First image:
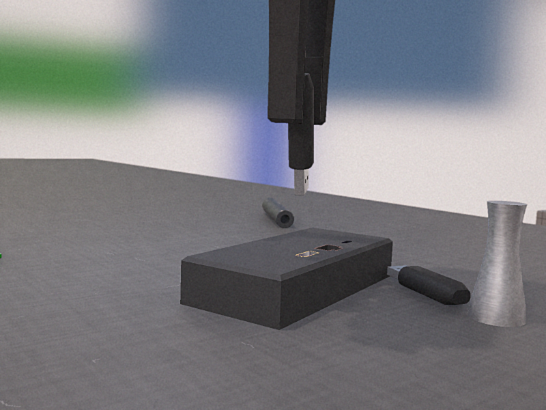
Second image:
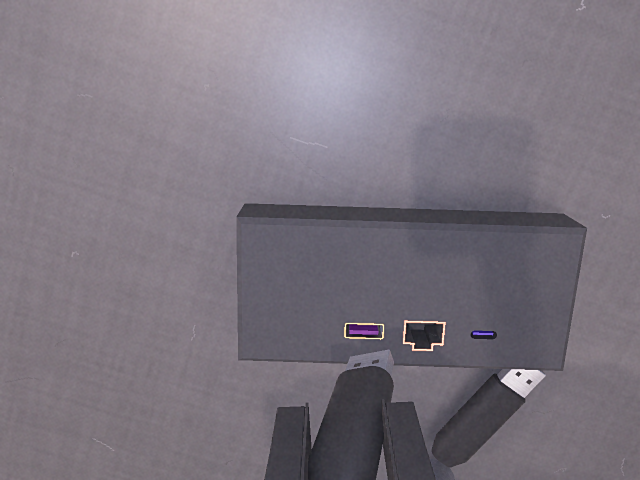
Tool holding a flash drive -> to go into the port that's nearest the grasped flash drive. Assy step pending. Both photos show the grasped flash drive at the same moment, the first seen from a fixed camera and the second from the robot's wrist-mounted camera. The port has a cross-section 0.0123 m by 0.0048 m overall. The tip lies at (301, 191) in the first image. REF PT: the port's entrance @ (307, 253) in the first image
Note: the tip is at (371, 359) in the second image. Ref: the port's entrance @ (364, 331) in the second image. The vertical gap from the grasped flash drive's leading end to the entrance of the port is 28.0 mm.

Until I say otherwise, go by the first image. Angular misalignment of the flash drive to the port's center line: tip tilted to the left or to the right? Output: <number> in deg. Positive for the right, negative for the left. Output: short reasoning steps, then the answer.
Tip at (301, 191)
30 mm back along its center line: (301, 125)
If it were straight, that would be at (304, 123)
The difference has a component of 3.4 px to the left
At about 2.29 px/mm, that's 3.4 / 2.29 = 1.5 mm
Its back end leans asin(1.5 / 30) = 3° that way, so its tip points to the right
Final answer: 3
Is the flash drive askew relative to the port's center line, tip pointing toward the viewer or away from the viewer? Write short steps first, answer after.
If it were straight, the flash drive would be seen about 84° from end-on
It's seen about 72° from end-on
Its back end leans 84 - 72 = 12° toward the viewer, so its tip points away from the viewer
Final answer: Away
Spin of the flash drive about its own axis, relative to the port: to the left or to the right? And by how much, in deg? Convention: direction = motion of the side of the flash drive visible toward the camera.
Right, 21°
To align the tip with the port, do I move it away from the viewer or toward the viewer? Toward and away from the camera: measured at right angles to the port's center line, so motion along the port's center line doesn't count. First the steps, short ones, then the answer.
The first image: tip at (301, 191), port at (307, 253)
The second image: tip at (371, 359), port at (364, 331)
Let g be the gap along the axis, d the offset away from the first image's camera, and s the offset to the right in the first image
s ≈ -3.9 mm
In the first image it looks 27.9 mm out along the axis: 0.98 g + 0.2 d = 27.9
In the second image it looks 1.0 mm across the axis (right is positive): 0.94 d + 0.34 s = 1.0
Solving: g = 28.0 mm, d = 2.5 mm
Final answer: Toward
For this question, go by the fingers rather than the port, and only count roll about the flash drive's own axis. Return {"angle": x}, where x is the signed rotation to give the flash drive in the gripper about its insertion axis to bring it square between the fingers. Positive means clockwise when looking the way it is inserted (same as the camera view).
{"angle": 16}
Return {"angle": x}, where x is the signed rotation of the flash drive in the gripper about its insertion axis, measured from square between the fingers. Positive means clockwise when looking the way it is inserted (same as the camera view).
{"angle": -16}
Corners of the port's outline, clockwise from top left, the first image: (295, 255), (309, 251), (318, 252), (305, 256)
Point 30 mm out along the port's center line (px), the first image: (310, 187)
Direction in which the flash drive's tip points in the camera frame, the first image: [0.03, 0.94, 0.33]
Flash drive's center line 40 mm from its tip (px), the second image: (345, 455)
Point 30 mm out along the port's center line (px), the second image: (370, 377)
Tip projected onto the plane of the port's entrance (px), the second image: (365, 318)
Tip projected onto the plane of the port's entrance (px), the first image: (298, 252)
